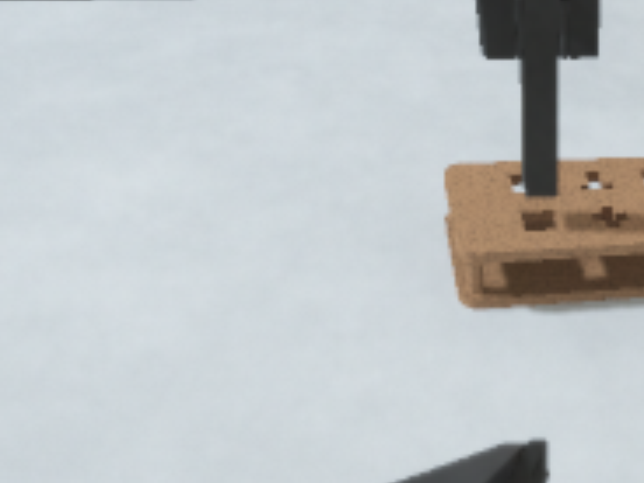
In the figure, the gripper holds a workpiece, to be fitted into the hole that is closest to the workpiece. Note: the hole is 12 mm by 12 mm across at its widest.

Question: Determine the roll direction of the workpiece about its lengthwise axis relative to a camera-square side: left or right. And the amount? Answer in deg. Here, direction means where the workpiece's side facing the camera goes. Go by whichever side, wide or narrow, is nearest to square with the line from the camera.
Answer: Can't tell exactly from this view: probably between 34 deg left and 14 deg right. A closer look or another angle would help.
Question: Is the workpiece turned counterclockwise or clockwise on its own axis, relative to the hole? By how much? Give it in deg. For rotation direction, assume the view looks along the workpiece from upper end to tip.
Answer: Unclear from this view: probably between 11 deg clockwise and 38 deg counterclockwise. A closer look or another angle would help.
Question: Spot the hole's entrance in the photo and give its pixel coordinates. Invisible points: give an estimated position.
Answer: (540, 220)
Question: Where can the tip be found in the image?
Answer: (539, 190)
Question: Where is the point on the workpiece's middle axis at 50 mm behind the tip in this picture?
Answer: (539, 49)
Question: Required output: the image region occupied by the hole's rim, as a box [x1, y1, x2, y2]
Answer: [519, 210, 560, 231]
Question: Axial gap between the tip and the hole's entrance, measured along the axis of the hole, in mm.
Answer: 11.5 mm
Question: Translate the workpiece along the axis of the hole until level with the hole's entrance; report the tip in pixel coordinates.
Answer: (538, 218)
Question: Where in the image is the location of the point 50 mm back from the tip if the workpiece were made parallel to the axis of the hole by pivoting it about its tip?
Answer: (545, 49)
